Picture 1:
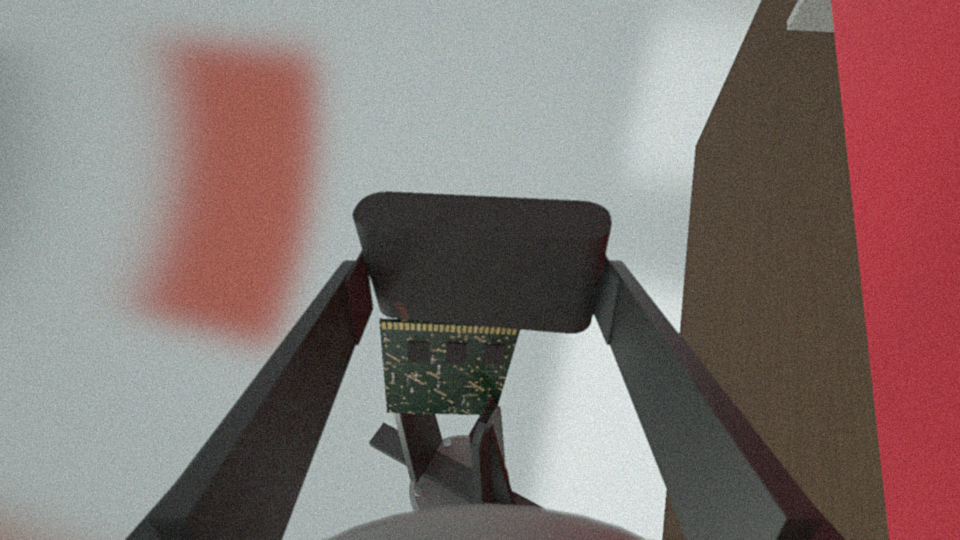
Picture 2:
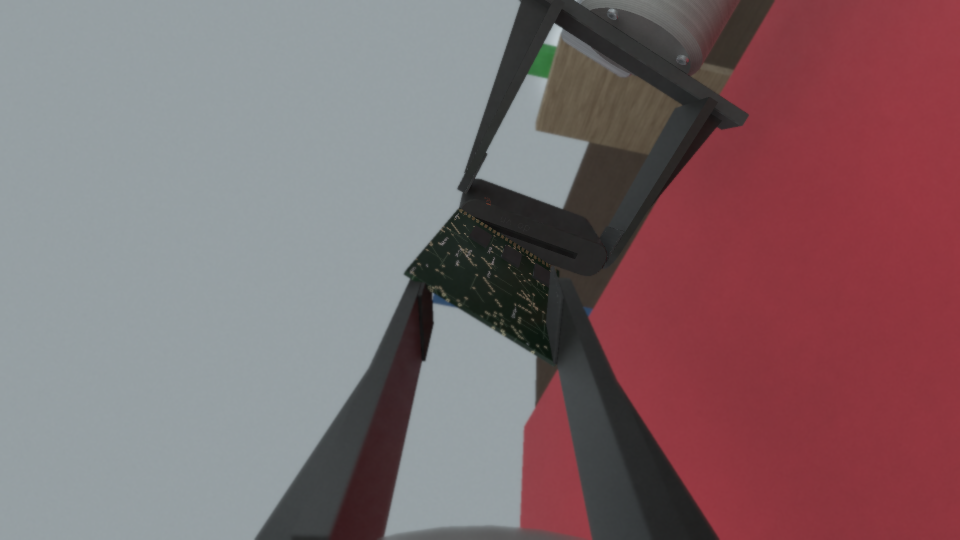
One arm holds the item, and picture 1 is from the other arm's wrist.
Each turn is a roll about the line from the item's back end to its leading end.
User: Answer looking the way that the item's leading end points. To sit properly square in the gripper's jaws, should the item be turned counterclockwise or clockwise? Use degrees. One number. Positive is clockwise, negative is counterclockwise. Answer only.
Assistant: -30
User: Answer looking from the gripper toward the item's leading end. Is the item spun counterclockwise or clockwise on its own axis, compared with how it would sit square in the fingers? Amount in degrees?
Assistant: Clockwise, 30 degrees
